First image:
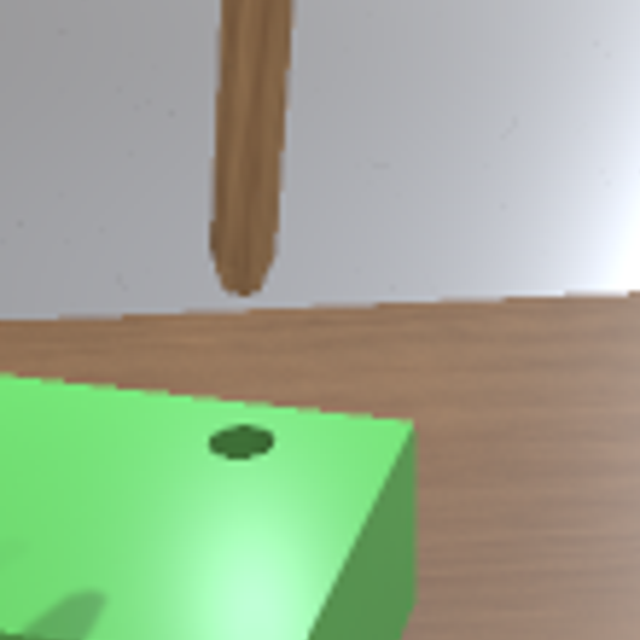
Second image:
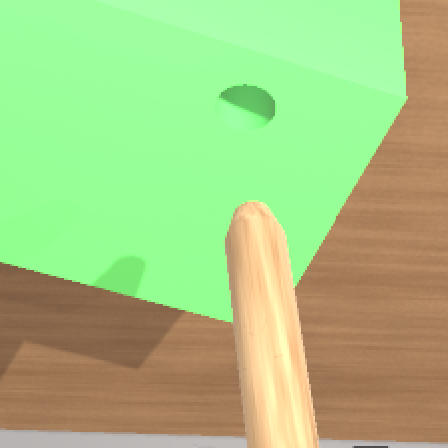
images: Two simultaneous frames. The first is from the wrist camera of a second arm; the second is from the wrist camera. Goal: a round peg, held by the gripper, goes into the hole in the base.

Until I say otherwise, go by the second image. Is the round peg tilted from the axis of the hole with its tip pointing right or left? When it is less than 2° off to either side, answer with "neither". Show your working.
Tip at (251, 214)
30 mm back along its center line: (277, 406)
If it were straight, that would be at (243, 408)
The difference has a component of 33.8 px right
At about 9.0 px/mm, that's 33.8 / 9.0 = 3.8 mm
Its back end leans asin(3.8 / 30) = 7° that way, so its tip points left
=> Left
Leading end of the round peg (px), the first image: (241, 287)
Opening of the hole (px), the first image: (241, 442)
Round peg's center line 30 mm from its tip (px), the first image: (256, 26)
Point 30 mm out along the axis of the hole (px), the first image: (222, 213)
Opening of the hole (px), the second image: (245, 107)
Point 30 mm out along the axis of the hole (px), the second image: (237, 270)
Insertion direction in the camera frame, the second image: [-0.01, -0.65, 0.76]
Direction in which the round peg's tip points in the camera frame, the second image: [-0.13, -0.64, 0.75]
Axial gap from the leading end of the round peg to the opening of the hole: 20.7 mm
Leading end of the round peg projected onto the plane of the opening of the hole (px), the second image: (255, 106)
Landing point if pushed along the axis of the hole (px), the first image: (253, 439)

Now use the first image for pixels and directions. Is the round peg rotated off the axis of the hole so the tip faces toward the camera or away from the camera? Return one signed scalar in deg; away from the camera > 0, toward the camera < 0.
0

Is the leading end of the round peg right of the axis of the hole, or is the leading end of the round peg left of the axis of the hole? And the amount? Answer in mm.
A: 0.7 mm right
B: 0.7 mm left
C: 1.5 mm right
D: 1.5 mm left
C
